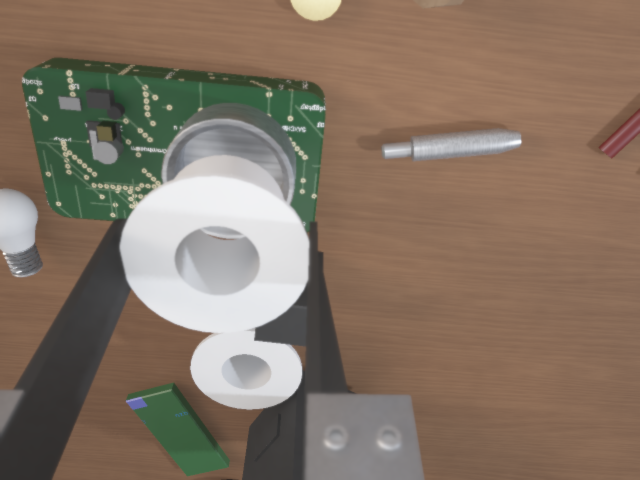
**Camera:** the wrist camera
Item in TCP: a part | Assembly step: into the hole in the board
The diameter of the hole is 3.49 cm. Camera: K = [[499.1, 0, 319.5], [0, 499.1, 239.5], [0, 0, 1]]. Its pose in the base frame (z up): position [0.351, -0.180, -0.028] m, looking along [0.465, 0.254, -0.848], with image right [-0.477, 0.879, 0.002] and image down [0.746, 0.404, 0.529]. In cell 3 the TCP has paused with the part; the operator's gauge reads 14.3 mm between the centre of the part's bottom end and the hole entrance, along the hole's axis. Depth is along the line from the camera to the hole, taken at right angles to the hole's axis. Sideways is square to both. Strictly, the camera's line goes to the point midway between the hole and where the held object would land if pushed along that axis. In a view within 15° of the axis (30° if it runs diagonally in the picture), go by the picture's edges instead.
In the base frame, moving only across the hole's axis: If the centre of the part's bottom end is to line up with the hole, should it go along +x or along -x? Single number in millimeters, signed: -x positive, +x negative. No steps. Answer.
1

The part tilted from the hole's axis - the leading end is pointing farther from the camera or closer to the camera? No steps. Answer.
farther

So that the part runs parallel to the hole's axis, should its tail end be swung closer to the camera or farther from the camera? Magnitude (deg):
farther, 2 degrees

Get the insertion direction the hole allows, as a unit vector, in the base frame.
[0.00, 0.00, -1.00]

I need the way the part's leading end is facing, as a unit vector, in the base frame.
[0.04, -0.07, -1.00]

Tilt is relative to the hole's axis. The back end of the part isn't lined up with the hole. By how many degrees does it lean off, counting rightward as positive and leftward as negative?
+4°

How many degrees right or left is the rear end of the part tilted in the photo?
4° right.

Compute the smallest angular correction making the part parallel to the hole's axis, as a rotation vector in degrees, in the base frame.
[4, 2, 0]

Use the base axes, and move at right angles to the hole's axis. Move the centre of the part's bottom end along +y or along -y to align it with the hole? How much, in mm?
-y, 2 mm

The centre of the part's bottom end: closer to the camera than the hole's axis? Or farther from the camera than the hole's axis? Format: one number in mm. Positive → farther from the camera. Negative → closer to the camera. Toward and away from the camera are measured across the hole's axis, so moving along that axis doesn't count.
1

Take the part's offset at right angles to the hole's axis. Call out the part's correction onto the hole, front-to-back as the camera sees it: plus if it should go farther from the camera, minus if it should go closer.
-1 mm
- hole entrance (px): (228, 183)
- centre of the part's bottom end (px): (226, 209)
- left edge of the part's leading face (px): (168, 192)
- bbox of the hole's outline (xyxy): [172, 131, 282, 230]
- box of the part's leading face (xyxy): [166, 155, 284, 258]
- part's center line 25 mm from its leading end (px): (218, 256)
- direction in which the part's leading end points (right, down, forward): [-0.08, -0.53, 0.85]
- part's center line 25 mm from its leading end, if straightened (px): (211, 257)
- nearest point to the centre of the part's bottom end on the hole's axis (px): (220, 204)
